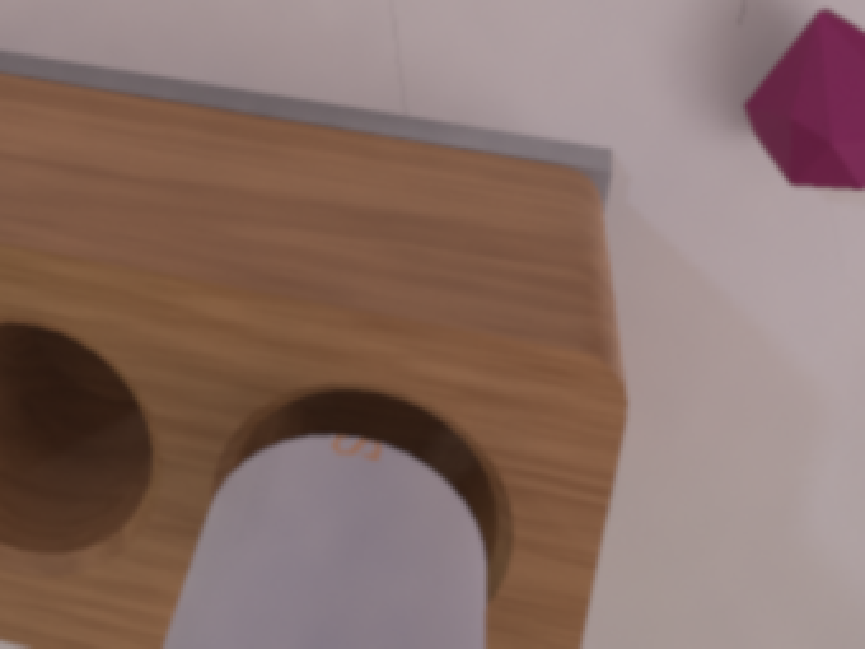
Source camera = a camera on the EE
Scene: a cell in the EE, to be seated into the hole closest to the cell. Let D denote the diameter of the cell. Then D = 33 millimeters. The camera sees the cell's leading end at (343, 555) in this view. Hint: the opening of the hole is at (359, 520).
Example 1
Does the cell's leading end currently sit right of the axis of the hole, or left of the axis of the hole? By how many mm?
0.9 mm left
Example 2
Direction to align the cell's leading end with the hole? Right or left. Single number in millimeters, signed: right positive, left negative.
+0.9
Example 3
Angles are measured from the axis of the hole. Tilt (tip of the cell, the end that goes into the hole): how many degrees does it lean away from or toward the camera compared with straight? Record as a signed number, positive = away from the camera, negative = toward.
-2°
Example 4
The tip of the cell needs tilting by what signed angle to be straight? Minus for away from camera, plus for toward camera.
-2°
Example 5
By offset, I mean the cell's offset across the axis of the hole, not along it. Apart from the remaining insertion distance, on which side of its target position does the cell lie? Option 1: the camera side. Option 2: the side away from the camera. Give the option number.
1
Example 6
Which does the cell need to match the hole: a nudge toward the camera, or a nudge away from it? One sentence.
It needs a nudge away from the camera.
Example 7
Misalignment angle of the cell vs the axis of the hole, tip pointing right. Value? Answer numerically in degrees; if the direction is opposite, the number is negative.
-3
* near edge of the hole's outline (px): (386, 403)
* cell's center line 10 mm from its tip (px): (332, 619)
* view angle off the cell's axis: 40°
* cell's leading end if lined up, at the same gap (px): (345, 582)
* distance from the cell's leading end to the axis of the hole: 3.5 mm
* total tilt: 3°
